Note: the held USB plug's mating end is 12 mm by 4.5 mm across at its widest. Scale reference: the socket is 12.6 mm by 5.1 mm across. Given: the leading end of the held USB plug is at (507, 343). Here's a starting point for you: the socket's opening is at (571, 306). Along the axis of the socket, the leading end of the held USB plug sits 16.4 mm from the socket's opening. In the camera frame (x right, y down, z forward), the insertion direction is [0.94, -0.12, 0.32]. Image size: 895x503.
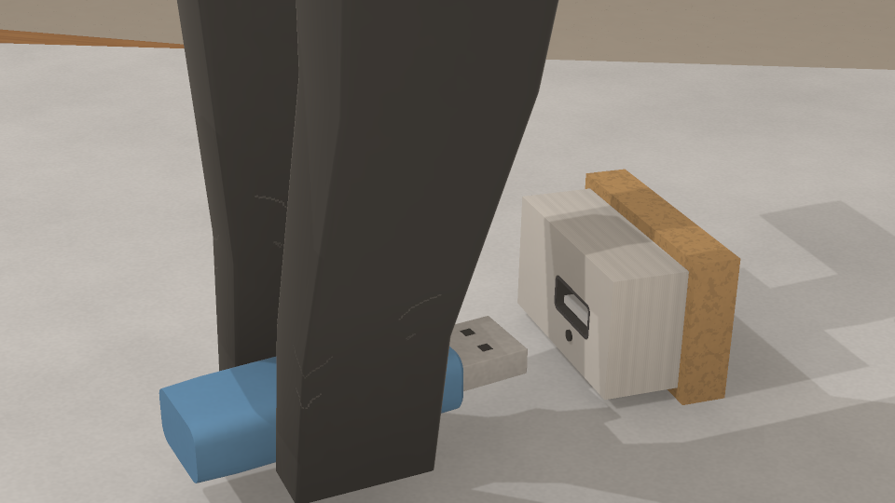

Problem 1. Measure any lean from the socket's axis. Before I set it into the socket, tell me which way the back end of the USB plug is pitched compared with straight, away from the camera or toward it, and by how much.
Toward the camera by 7°

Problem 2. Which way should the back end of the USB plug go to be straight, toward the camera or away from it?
Away from the camera, by 7°.

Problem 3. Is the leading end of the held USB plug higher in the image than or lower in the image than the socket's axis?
lower

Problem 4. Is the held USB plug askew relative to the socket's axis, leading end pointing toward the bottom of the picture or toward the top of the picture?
up

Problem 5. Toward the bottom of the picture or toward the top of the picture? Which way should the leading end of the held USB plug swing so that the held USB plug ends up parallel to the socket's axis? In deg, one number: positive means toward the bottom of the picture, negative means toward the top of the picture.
+6

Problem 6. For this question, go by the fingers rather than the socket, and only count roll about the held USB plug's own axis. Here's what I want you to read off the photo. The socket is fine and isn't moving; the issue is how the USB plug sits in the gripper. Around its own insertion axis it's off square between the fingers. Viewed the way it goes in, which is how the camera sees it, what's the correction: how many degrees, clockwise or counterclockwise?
5 degrees clockwise

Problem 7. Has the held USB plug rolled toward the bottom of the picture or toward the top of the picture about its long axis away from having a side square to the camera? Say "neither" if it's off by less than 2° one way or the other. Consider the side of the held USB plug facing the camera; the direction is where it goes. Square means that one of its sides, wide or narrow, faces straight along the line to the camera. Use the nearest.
down

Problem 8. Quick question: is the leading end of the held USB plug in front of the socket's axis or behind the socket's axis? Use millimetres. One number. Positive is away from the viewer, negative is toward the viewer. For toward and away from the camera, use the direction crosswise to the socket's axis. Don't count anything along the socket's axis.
-11

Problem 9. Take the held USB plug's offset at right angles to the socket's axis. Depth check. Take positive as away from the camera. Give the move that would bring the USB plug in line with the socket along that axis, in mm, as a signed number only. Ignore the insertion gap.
+11

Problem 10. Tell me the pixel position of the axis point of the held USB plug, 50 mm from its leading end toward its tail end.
(202, 428)

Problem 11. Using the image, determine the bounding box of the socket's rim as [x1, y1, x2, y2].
[555, 277, 588, 337]

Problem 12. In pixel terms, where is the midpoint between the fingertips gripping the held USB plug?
(322, 419)

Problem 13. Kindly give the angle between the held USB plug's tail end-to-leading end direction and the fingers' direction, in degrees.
91°

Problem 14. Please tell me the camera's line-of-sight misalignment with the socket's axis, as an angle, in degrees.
67°

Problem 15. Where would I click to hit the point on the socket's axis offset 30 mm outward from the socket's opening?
(400, 331)

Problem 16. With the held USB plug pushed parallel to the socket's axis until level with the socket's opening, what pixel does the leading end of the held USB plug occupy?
(603, 329)

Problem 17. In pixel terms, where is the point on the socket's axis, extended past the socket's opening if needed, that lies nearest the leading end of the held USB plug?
(479, 320)
